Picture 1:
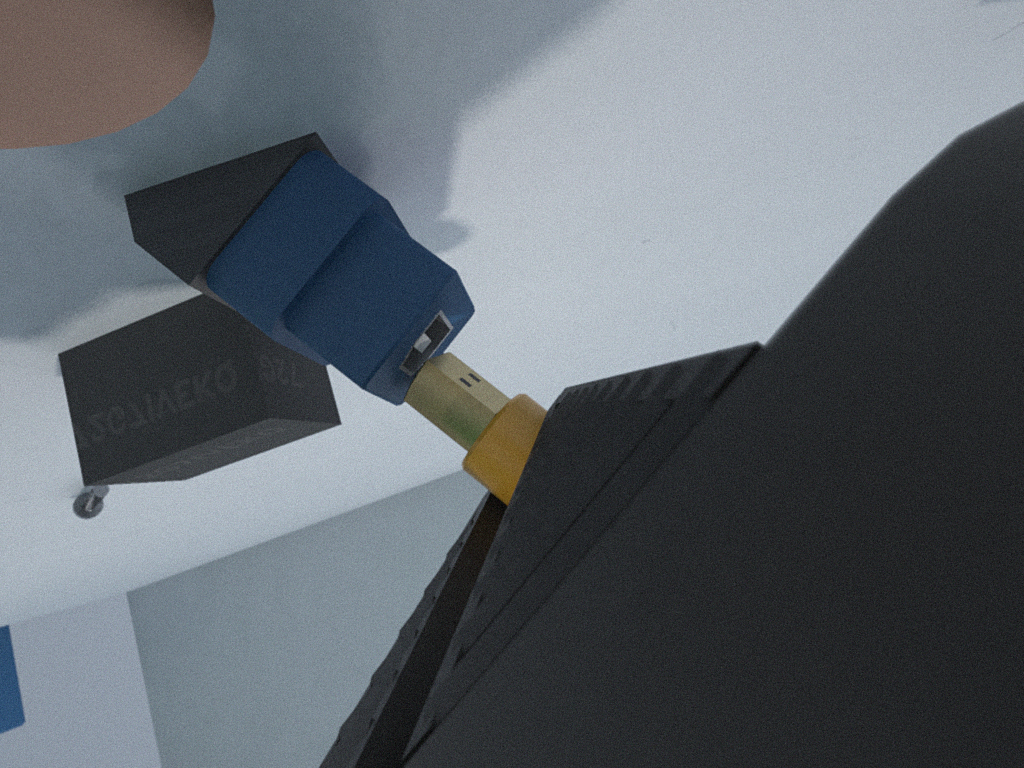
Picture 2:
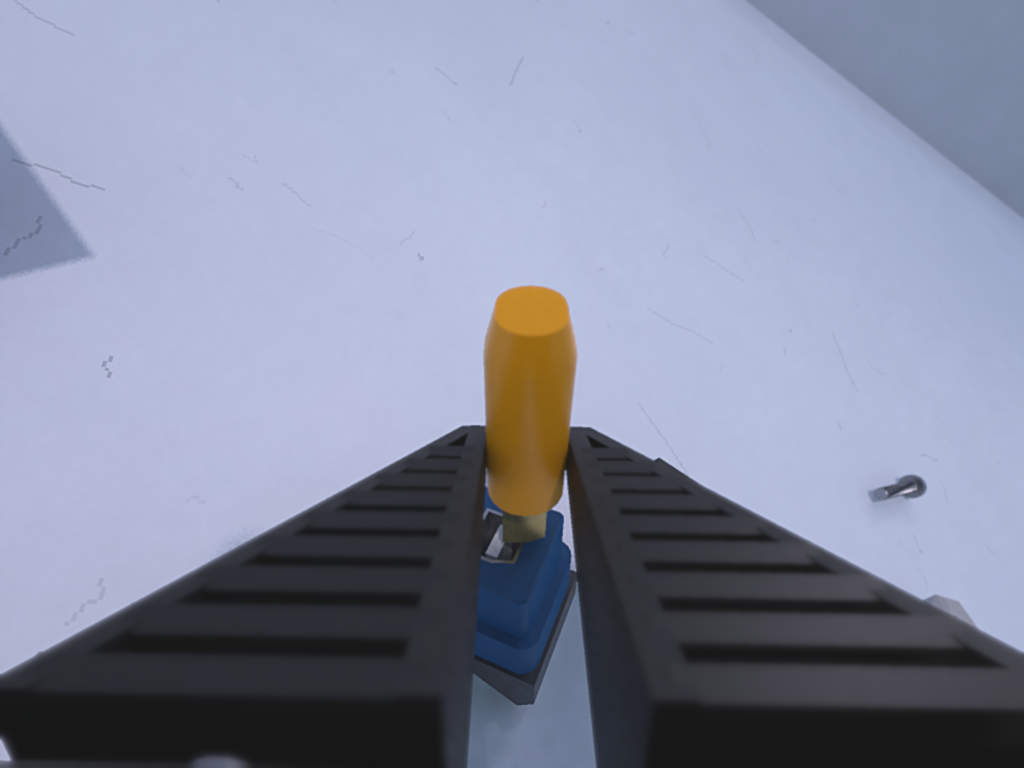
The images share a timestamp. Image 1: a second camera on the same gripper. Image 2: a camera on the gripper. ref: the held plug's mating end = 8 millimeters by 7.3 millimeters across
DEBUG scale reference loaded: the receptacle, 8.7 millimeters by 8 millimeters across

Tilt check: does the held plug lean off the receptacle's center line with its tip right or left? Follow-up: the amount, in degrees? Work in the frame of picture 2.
1 degree left
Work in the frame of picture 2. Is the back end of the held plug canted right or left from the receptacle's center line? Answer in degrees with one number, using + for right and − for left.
1
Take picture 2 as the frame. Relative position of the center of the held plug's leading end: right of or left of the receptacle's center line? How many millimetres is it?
5 mm right
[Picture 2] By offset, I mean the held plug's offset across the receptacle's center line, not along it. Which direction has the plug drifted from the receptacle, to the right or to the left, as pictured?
It has drifted to the right.
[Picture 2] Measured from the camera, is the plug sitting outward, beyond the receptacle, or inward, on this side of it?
Outward
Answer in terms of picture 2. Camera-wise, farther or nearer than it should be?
Farther
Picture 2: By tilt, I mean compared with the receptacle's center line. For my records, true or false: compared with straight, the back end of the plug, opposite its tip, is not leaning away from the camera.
False
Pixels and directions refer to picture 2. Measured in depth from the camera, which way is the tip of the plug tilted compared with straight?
Toward the camera
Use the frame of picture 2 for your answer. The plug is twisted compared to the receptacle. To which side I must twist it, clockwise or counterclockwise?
Clockwise
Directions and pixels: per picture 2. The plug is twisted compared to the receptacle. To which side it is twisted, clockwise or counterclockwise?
Counterclockwise
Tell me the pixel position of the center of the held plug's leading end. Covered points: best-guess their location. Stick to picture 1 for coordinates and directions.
(424,375)
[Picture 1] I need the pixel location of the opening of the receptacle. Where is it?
(426,345)
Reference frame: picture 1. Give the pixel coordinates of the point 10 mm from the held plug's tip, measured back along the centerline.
(480,419)
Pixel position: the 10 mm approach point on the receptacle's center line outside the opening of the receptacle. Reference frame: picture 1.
(484,390)
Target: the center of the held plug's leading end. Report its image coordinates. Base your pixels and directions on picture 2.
(523,523)
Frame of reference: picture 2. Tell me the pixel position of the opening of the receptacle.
(498,538)
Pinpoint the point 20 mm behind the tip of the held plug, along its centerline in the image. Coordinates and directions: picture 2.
(526,447)
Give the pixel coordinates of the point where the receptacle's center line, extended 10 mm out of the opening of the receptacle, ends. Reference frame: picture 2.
(496,504)
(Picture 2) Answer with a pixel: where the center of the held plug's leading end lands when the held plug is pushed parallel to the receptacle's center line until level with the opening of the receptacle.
(523,528)
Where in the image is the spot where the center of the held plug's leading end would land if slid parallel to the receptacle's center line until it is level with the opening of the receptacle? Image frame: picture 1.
(416,369)
